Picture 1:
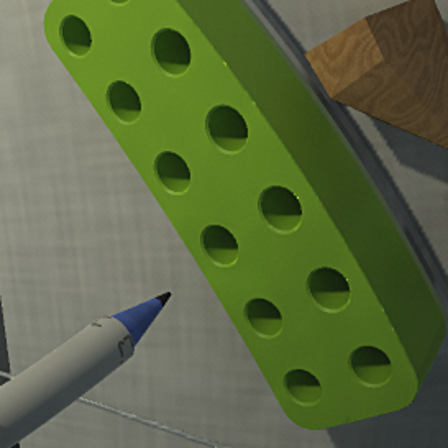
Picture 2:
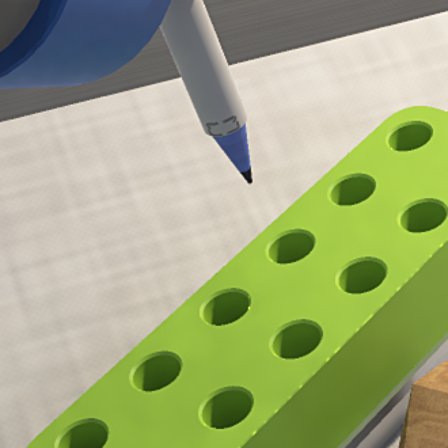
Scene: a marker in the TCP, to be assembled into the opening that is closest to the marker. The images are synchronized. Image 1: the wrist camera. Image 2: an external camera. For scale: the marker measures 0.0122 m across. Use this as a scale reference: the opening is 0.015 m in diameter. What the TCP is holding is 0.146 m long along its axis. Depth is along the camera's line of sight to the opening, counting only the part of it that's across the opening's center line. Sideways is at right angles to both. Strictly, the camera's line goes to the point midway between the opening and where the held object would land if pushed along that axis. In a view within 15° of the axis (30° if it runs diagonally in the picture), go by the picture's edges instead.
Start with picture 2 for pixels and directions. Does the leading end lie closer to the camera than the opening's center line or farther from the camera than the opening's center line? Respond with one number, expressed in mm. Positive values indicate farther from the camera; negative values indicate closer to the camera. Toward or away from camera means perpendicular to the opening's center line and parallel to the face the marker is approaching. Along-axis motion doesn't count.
1

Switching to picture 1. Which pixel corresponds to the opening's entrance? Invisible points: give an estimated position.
(279, 210)

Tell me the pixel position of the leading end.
(169, 293)

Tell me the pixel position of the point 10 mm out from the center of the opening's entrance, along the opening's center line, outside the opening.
(265, 224)

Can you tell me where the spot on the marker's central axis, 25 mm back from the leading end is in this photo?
(102, 347)

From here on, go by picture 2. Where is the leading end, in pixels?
(250, 182)

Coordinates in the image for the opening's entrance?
(295, 339)

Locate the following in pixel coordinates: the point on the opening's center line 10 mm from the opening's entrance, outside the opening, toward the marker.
(286, 315)

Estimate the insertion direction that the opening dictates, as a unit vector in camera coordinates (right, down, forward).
[0.21, 0.71, 0.67]

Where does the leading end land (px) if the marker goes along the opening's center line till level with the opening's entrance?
(306, 333)

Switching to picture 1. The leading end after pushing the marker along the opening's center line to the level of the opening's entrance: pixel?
(277, 199)
